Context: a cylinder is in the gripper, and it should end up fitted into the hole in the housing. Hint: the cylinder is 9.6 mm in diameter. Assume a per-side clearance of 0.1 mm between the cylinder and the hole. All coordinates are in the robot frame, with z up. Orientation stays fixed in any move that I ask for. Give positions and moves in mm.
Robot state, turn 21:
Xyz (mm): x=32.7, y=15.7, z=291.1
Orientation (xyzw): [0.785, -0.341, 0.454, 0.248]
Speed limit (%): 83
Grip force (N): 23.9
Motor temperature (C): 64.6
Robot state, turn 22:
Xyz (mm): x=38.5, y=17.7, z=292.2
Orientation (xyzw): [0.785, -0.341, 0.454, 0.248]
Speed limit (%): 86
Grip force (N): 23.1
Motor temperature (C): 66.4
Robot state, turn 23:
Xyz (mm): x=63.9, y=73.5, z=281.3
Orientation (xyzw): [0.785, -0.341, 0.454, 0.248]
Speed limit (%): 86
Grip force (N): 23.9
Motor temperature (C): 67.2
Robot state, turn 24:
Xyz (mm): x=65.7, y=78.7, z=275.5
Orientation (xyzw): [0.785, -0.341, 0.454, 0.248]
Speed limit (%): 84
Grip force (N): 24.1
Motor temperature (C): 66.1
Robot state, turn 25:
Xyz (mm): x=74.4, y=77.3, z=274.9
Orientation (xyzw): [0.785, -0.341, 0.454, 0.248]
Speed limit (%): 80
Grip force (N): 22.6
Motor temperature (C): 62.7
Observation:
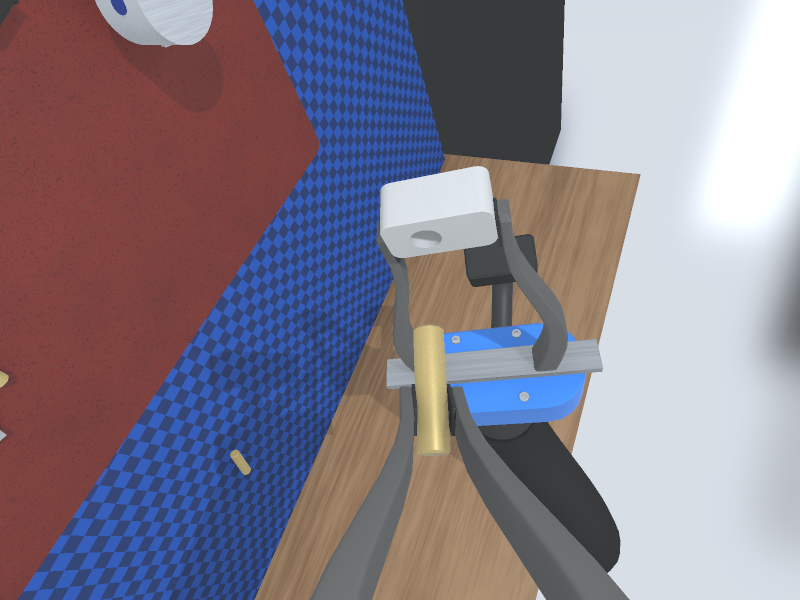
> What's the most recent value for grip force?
22.6 N
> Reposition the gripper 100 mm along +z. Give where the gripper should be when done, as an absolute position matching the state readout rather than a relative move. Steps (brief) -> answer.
Now at x=74.4, y=77.3, z=274.9
Move by x=0.0, y=0.0, z=100.0
x: 74.4 + 0.0 = 74.4
y: 77.3 + 0.0 = 77.3
z: 274.9 + 100.0 = 374.9
Answer: x=74.4, y=77.3, z=374.9
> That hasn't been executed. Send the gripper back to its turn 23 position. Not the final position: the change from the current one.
x=-10.5, y=-3.8, z=6.4
